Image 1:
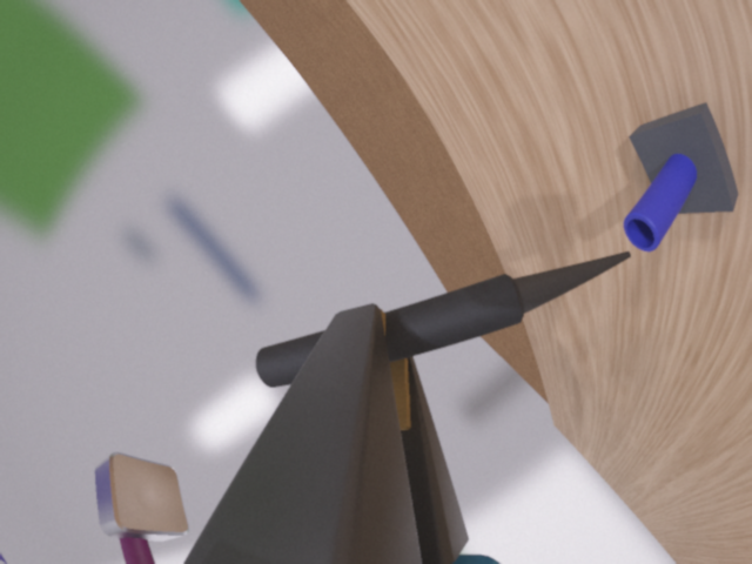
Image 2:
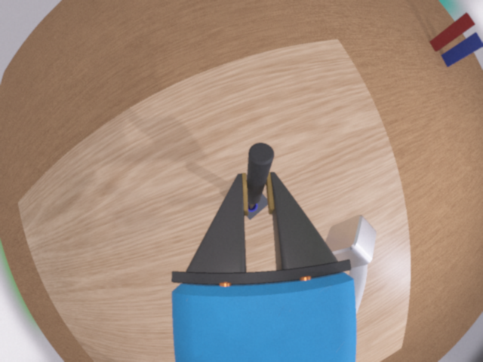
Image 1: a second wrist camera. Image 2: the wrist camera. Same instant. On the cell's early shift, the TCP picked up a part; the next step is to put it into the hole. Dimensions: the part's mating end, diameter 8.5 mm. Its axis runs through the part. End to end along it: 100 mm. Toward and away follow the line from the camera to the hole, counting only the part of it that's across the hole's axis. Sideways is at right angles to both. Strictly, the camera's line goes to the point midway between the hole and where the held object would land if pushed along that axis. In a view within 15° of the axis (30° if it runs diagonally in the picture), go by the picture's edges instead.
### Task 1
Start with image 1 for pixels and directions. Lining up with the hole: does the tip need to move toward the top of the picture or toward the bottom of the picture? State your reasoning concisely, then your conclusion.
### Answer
Tip at [628, 254], hole at [640, 233]
Gap along the axis ≈ 8.0 mm
Pushed straight in, it lands at [642, 236]
Its miss has a component of 3.2 px toward the bottom of the picture
Scale that way ≈ 3.7 px/mm
Offset = 3.2 / 3.7 = 0.9 mm
=> up
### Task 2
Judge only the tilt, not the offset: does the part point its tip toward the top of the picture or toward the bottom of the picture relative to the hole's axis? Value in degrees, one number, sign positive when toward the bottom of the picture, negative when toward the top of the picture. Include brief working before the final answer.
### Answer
Tip at [628, 254]
50 mm back along its center line: [445, 320]
If it were straight, that would be at [485, 398]
The difference has a component of 87.7 px toward the top of the picture
At about 4.53 px/mm, that's 87.7 / 4.53 = 19.4 mm
Its rear end leans asin(19.4 / 50) = 23° that way, so its tip points toward the bottom of the picture
=> 23
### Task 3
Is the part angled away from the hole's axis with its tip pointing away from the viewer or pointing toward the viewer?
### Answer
toward
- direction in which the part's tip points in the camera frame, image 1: [0.92, -0.31, -0.23]
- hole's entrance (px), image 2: [251, 205]
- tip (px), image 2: [251, 207]
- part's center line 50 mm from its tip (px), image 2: [254, 190]
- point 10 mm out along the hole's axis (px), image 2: [251, 207]
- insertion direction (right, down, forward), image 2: [0.05, -0.01, 1.00]
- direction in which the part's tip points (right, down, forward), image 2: [0.00, 0.38, 0.93]
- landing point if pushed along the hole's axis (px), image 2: [250, 206]
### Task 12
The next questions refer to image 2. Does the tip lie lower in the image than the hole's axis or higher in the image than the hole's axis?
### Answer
lower
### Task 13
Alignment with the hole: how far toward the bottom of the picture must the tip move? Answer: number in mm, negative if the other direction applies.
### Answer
-0.8
